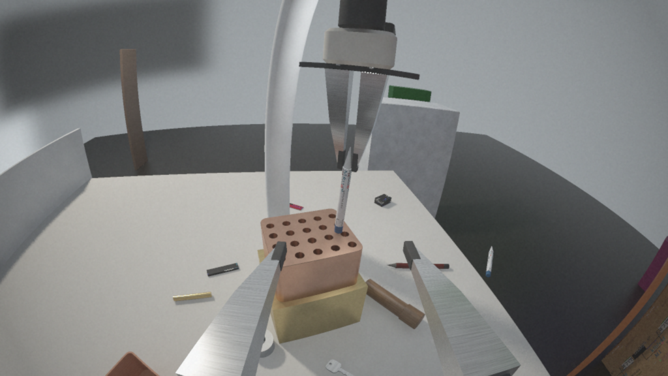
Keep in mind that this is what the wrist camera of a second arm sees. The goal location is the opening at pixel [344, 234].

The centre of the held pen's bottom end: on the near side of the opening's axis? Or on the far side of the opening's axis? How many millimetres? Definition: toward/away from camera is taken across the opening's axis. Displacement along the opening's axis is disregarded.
Hard to tell from this view: probably between 3 mm to the near side and 7 mm to the far side. I'd look again from closer, or from another side.

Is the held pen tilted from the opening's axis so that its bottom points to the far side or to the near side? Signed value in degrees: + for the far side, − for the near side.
1

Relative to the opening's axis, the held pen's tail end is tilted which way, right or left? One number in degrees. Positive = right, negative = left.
3

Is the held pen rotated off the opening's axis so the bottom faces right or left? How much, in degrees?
left, 3°
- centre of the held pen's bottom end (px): (338, 231)
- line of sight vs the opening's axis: 53°
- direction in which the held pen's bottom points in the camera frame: [-0.11, 0.88, 0.47]
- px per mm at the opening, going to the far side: 0.4
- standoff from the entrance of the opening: 1 mm
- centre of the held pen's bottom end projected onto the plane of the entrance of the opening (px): (338, 232)
